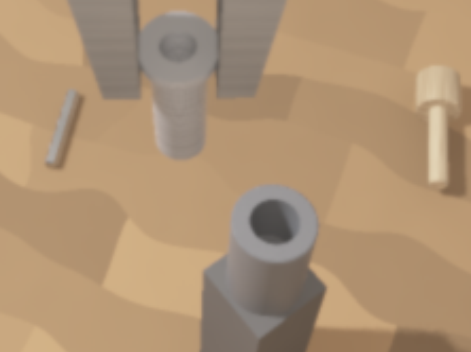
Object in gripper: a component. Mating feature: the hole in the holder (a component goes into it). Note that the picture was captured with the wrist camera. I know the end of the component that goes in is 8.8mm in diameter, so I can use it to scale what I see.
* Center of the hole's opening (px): x=274, y=221
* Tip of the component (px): x=181, y=137
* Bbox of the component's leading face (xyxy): [155, 114, 206, 160]
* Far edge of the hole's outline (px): x=276, y=199
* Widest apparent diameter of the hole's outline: 51 px
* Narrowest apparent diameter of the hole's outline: 45 px
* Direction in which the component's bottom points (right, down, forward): [0.02, 0.48, 0.88]
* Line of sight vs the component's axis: 25°
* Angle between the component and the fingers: 8°
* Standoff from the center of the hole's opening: 47.7 mm
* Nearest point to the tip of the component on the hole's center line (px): x=297, y=95
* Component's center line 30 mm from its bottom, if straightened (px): x=179, y=22
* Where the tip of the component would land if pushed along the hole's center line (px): x=182, y=257
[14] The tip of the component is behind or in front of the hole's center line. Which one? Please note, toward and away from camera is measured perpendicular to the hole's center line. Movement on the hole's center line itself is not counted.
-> In front
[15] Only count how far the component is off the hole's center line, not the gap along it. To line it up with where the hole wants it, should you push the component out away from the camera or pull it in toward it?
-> Push out
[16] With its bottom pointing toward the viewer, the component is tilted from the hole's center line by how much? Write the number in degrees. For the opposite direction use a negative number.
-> -8
